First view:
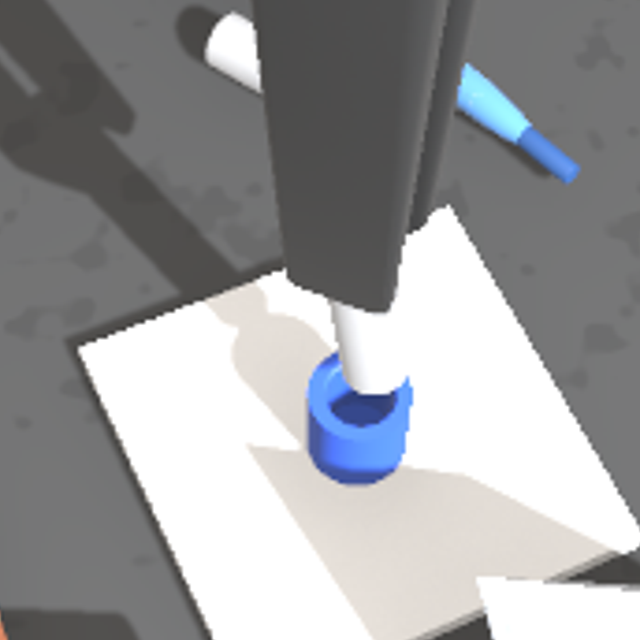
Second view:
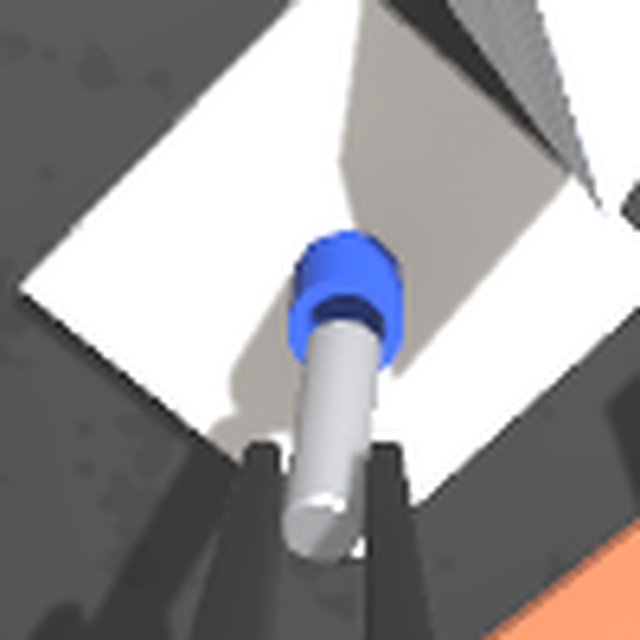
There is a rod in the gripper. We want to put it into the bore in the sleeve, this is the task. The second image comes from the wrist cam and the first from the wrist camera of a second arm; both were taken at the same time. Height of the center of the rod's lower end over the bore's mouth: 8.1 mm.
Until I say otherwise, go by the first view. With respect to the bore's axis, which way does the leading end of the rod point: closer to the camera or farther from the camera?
Closer
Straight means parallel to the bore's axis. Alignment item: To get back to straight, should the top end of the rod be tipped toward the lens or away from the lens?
The top end should be tipped 6° toward the lens.
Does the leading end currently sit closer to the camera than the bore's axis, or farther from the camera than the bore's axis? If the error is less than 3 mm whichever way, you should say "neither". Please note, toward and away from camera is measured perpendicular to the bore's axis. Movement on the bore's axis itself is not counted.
neither
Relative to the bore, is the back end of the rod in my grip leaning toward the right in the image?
No
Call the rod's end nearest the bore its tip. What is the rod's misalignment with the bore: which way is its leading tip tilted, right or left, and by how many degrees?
Right, 9 degrees
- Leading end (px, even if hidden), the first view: (376, 369)
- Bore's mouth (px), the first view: (360, 393)
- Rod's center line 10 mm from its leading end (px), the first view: (368, 323)
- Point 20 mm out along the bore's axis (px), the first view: (367, 318)
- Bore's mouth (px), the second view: (344, 330)
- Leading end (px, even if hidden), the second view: (343, 348)
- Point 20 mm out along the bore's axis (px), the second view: (341, 411)
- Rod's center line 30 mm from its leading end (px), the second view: (321, 524)
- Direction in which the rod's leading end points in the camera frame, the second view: [0.06, -0.52, 0.85]
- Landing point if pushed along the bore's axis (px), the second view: (345, 317)
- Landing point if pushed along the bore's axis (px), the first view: (373, 398)
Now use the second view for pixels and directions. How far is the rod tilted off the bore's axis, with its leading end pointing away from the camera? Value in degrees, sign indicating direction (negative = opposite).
-11
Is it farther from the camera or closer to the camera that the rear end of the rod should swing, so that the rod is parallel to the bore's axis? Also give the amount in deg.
Closer, 11°
